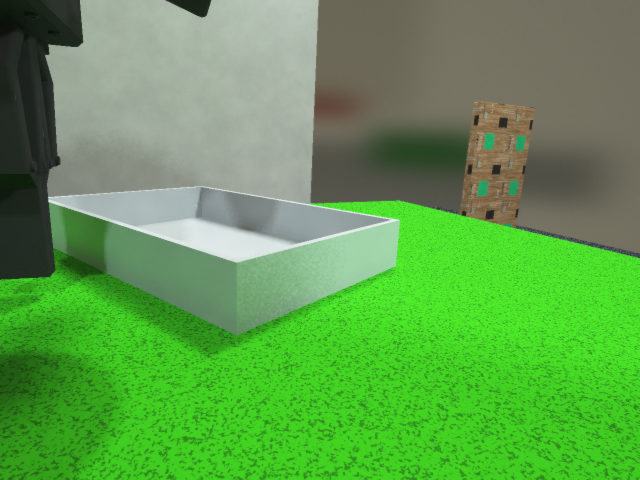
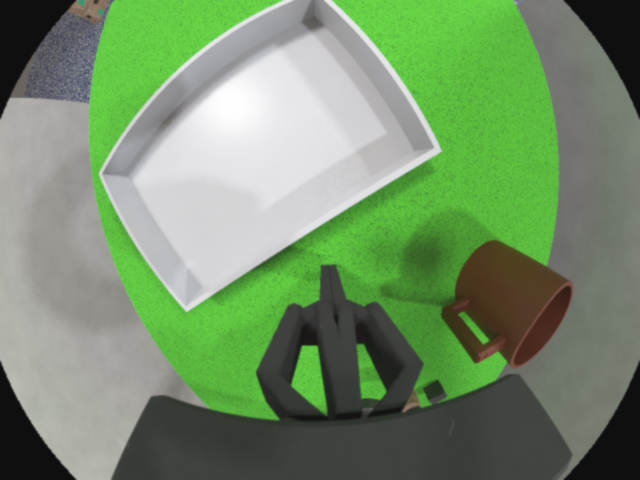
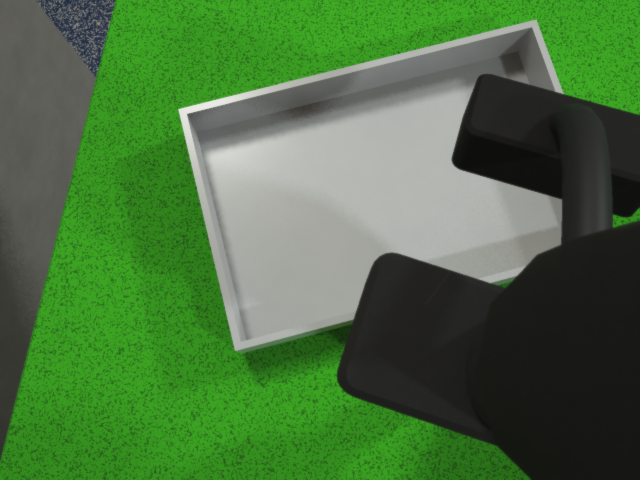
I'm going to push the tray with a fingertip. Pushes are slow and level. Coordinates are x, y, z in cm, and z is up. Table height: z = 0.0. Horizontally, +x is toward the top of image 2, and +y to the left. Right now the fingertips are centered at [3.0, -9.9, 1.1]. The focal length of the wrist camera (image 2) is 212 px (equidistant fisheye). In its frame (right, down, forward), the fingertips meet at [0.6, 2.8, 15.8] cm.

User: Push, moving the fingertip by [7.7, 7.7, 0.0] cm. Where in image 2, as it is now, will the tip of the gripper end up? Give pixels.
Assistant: [218, 177]

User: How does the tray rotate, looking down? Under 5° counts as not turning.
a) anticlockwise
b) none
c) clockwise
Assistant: c

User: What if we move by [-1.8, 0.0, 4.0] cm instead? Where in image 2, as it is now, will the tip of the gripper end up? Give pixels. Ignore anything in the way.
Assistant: [330, 332]

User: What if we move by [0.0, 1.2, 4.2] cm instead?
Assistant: [311, 312]

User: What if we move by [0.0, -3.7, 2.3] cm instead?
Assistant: [384, 291]
